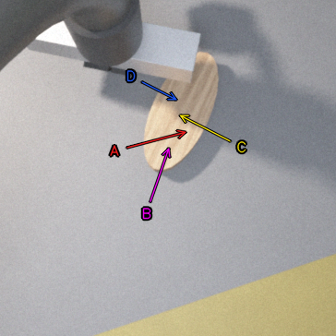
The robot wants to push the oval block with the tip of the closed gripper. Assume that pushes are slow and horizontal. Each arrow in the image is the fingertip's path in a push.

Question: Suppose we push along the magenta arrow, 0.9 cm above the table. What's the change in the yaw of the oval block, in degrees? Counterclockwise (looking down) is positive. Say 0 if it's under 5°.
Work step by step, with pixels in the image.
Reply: The push goes from (150, 201) to (168, 148).
In the image, it goes mostly up.
The center of mass is at (180, 112).
The push's line passes through the center of mass.
Pushing up, through the center of mass, slides it with almost no turn.
Answer: 0
